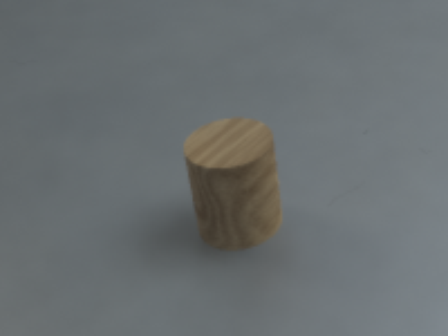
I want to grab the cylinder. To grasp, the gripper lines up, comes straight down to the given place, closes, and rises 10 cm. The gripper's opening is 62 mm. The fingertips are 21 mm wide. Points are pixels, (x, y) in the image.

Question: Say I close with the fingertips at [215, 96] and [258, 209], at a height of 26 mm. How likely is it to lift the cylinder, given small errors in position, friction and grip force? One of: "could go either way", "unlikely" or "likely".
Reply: likely
